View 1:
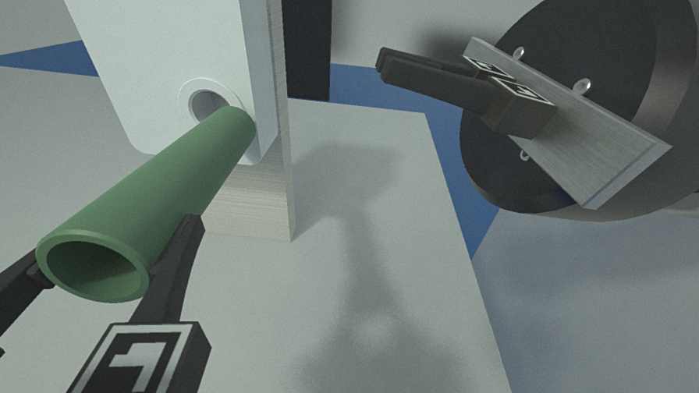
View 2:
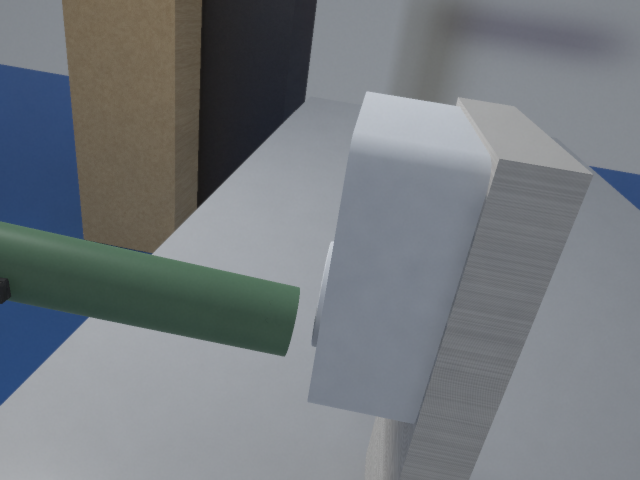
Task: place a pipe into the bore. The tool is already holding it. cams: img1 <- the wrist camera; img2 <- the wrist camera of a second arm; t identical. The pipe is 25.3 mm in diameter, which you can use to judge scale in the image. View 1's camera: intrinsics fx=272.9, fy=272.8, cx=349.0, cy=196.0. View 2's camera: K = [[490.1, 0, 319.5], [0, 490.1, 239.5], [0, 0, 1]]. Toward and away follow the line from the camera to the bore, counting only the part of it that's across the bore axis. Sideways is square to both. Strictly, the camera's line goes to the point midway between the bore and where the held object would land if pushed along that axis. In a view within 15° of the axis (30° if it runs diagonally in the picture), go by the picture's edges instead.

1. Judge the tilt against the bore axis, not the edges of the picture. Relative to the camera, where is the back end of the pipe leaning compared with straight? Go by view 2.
Toward the camera

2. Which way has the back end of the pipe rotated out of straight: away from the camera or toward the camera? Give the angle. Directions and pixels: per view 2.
Toward the camera, 10°

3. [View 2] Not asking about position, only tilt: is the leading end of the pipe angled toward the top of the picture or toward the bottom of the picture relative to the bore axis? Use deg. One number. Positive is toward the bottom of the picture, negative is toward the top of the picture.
+1

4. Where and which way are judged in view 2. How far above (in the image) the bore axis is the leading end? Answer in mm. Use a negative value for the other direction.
-12

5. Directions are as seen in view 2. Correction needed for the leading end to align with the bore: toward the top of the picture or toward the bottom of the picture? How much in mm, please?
12 mm up

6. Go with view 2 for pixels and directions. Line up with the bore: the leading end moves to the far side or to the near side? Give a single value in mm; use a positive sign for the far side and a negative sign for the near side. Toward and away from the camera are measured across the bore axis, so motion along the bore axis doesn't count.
+11

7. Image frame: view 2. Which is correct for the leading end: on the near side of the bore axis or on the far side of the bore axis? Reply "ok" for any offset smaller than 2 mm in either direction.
near side
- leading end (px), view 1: x=234, y=127
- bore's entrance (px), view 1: x=212, y=113
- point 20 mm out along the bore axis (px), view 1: x=194, y=126
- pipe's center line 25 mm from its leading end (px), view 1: x=219, y=142
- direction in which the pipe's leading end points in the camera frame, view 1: [-0.06, -0.53, 0.85]
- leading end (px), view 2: x=291, y=321
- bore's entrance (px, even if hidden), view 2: x=321, y=293
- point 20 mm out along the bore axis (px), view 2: x=271, y=283
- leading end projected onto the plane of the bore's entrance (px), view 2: x=314, y=325
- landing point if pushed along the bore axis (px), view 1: x=239, y=122

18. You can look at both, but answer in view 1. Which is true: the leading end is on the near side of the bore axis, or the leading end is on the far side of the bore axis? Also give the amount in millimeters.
10 mm to the near side
